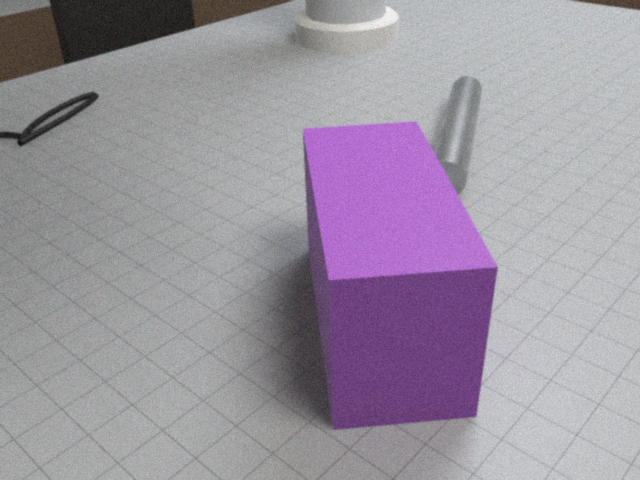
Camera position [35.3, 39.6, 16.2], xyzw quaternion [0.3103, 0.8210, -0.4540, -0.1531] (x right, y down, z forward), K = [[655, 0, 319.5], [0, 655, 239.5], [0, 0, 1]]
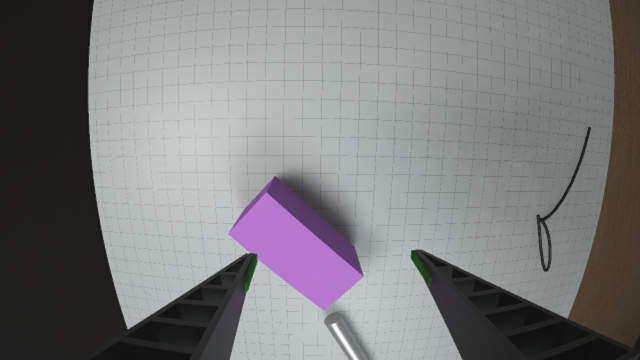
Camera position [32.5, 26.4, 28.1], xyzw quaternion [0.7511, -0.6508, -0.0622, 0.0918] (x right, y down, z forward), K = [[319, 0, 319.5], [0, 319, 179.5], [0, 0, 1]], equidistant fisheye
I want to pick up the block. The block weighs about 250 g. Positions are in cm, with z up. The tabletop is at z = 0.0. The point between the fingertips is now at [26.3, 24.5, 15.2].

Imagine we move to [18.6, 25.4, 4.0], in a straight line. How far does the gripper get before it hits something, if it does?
About 11.5 cm

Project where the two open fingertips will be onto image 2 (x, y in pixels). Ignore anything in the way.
[260, 277] and [342, 276]

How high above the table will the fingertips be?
4.0 cm

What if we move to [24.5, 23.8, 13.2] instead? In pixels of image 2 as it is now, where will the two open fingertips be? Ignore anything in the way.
[273, 273] and [403, 269]

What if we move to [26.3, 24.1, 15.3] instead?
[265, 259] and [418, 255]

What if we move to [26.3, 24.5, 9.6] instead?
[271, 216] and [384, 215]

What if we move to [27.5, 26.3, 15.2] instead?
[219, 227] and [378, 226]

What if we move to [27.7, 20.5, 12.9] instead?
[346, 222] and [470, 217]

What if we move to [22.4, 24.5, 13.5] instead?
[257, 305] and [384, 303]

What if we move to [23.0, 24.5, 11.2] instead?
[263, 276] and [378, 274]

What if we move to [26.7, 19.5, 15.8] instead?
[369, 269] and [504, 258]
